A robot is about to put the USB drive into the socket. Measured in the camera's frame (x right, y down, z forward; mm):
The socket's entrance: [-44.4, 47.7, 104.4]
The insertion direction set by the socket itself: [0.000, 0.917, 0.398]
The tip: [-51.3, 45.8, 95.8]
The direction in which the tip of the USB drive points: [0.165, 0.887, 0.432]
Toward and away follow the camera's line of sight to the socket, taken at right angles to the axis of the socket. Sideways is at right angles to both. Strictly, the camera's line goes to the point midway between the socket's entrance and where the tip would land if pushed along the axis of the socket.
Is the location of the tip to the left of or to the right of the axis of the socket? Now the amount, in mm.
10 mm left

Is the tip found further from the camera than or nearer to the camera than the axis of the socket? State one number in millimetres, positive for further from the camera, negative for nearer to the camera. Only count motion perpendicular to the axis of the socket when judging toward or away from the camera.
-2

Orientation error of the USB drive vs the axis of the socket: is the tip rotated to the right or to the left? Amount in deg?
9° right
